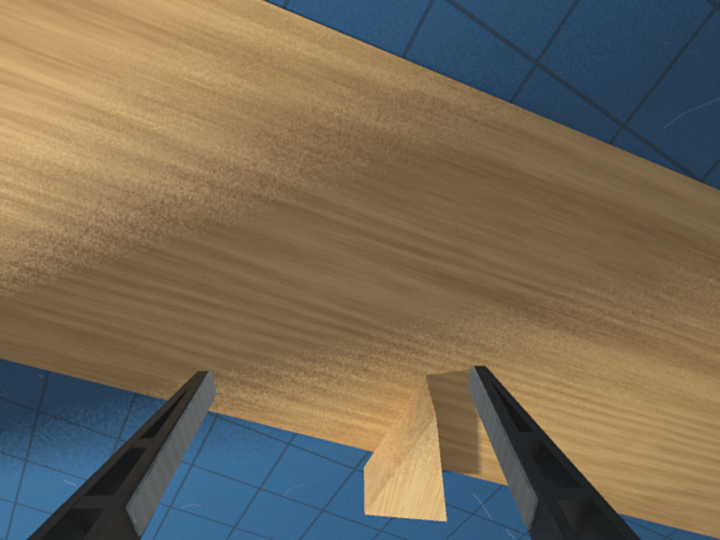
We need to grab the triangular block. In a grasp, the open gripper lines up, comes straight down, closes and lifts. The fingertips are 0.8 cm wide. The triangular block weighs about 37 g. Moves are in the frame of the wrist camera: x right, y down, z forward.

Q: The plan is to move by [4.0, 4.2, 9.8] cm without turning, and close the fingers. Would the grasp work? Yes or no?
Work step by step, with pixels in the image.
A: Open fingertips: [357, 400] and [484, 397]
Their height above the table: 1.0 cm
Way in: clear.
The fingers overlap it by 2.0 cm from their tips.
Width at the pads: 0.7 cm
Once gripped, the pads press on it about 15° from head-on.
Weight: about 37 g
Center of mass: [411, 463], 4.6 cm horizontally from the middle of where it's gripped
The pads can hold that.
Answer: Yes
